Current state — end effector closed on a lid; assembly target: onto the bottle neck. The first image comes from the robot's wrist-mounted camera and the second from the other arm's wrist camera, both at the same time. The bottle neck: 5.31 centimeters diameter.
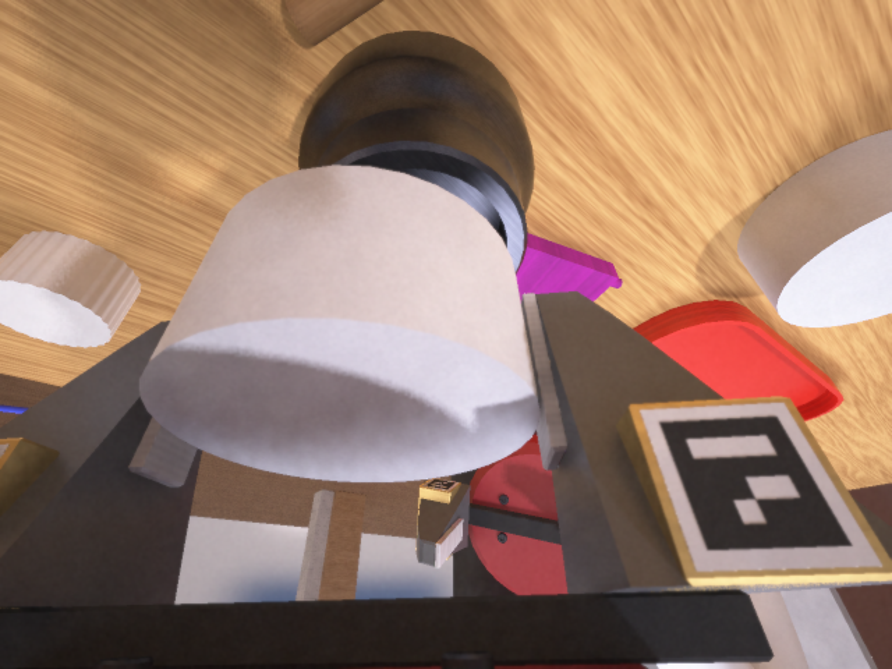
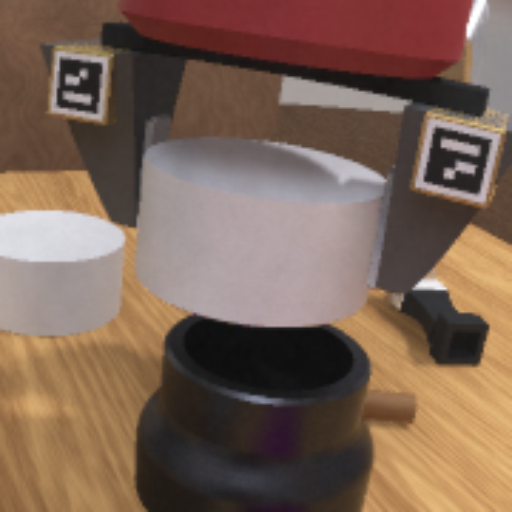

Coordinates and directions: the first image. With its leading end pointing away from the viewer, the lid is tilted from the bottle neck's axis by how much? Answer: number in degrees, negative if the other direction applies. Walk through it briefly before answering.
If it were straight, the lid would be seen about 49° from end-on
It's seen about 49° from end-on
Its tail end leans 49 - 49 = 0°
=> 0

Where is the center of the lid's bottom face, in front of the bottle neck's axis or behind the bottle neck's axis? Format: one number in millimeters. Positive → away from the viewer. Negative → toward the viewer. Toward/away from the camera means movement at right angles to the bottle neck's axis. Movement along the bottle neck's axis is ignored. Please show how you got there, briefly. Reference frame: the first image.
The first image: leading end at (373, 299), bottle neck at (416, 255)
The second image: leading end at (251, 276), bottle neck at (268, 347)
Let g be the gap along the axis, d the offset away from the first image's camera, and s the offset to the right in the first image
s ≈ -8.5 mm
In the first image it looks 9.6 mm out along the axis: 0.66 g + 0.75 d + 0.05 s = 9.6
In the second image it looks 16.8 mm out along the axis: 0.9 g - 0.38 d - 0.22 s = 16.8
Solving: g = 16.2 mm, d = -0.9 mm
=> -0.9

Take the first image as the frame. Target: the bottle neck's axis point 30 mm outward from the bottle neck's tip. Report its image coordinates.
(411, 361)

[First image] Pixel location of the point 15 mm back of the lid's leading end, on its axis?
(365, 360)

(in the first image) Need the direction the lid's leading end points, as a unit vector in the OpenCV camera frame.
[-0.02, -0.80, 0.60]

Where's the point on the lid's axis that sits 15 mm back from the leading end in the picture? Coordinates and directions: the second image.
(259, 219)

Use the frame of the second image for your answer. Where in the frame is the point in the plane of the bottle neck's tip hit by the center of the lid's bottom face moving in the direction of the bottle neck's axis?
(244, 334)

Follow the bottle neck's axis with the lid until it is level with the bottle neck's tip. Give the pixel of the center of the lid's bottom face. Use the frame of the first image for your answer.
(380, 247)
